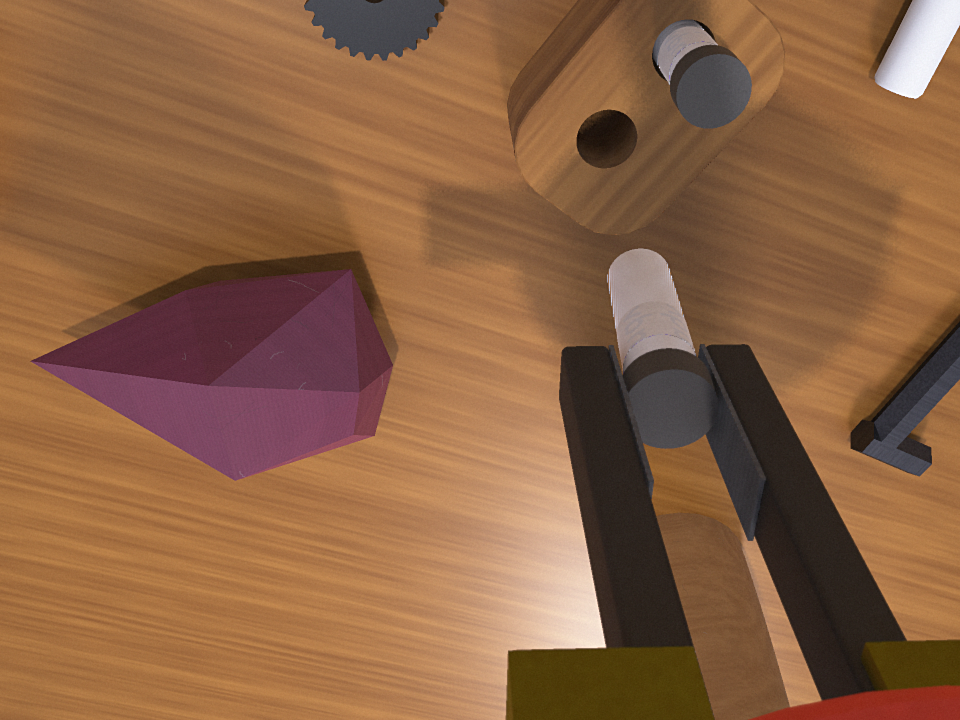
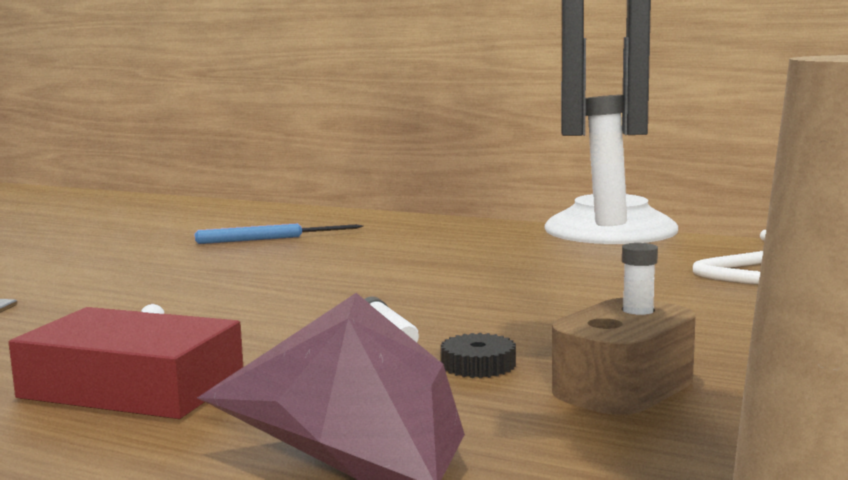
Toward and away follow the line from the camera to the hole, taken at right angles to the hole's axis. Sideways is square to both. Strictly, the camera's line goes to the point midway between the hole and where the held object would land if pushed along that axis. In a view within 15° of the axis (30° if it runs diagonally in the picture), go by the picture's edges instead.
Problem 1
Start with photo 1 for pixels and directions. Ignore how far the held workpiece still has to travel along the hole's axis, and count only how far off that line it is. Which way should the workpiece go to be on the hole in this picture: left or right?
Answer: right
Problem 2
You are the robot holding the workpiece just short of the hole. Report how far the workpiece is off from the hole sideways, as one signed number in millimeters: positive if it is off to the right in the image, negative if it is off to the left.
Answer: -3.4 mm
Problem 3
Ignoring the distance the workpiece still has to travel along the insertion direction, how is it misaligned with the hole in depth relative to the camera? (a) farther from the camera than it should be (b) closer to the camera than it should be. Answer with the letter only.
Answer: a
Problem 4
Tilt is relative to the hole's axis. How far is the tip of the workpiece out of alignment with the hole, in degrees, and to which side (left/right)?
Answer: 3 degrees, right
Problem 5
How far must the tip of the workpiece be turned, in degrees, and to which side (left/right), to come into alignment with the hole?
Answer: 3 degrees, left
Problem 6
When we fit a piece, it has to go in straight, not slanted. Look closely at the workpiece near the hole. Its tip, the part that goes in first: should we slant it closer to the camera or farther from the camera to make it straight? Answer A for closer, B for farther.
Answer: A
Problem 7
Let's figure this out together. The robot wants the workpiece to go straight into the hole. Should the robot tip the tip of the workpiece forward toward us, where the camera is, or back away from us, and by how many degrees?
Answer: Forward toward us, 4 degrees.
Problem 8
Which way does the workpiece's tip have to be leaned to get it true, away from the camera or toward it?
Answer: Toward
